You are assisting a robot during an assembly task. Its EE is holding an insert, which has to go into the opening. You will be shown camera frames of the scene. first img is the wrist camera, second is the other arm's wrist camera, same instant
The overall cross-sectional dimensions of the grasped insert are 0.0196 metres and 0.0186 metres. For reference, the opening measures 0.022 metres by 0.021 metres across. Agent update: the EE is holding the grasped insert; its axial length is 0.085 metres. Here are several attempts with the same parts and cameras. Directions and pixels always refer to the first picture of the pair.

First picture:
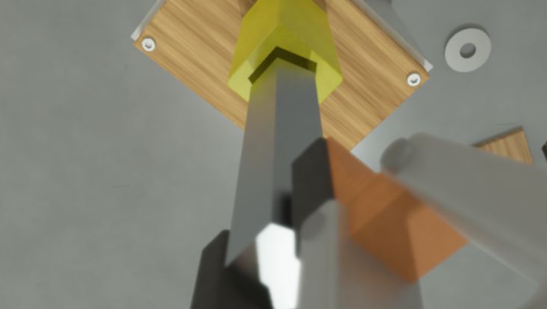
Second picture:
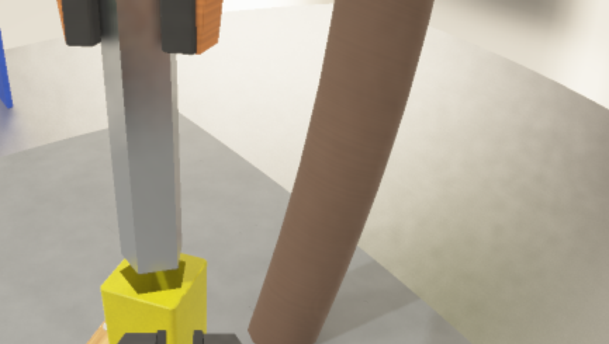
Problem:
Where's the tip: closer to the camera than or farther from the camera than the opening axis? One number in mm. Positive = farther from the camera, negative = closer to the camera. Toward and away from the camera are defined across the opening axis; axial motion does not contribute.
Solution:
0.0
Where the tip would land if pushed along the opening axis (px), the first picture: (284, 81)

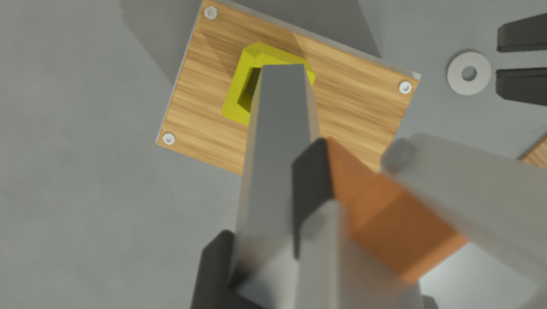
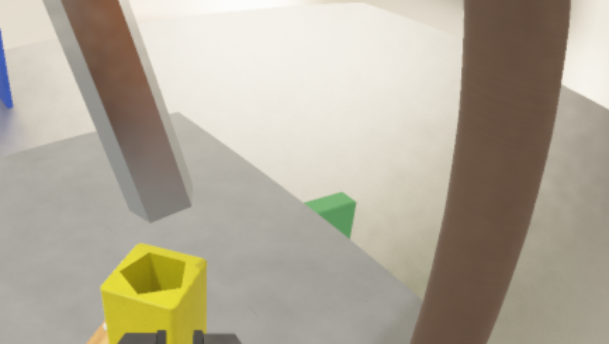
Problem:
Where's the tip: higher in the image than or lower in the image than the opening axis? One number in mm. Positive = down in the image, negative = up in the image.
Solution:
-4.7
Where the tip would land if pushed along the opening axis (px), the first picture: (284, 81)

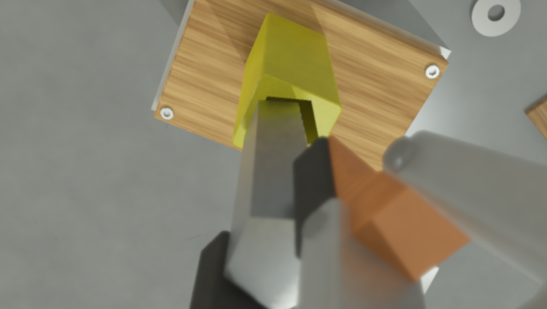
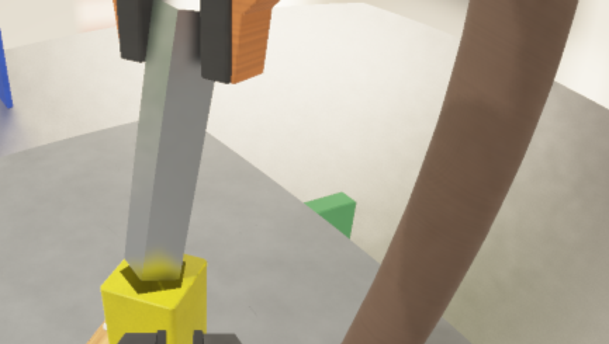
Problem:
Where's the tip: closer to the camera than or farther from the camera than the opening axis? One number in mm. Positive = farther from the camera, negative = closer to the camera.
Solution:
-0.2
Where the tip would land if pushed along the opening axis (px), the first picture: (276, 125)

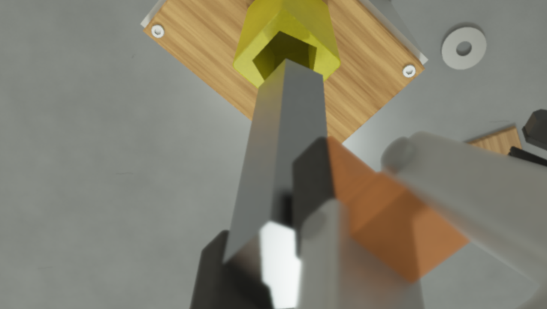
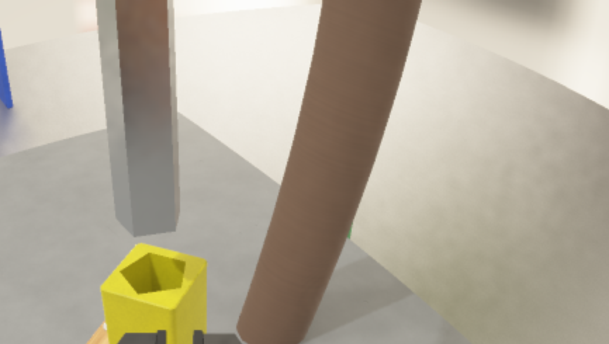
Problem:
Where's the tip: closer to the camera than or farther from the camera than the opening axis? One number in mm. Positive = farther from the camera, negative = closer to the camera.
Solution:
0.9
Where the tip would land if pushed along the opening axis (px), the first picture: (292, 66)

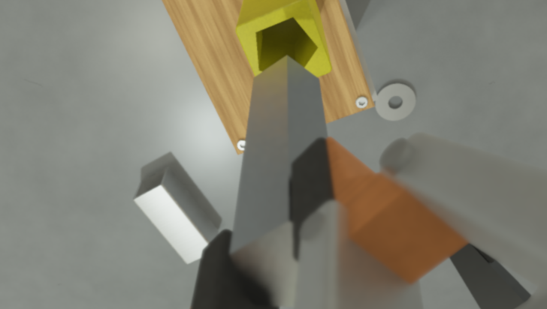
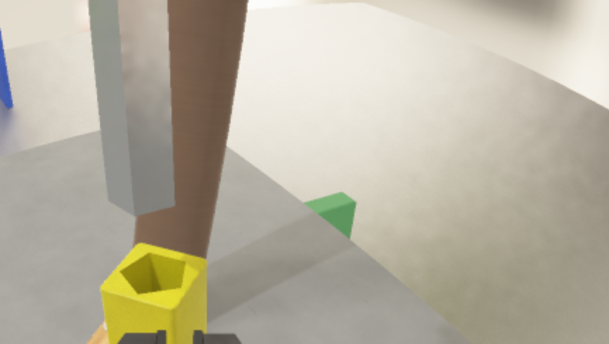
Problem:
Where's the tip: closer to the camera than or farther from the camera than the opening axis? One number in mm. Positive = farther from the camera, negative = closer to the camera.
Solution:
2.5
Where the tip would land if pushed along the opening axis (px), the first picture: (285, 57)
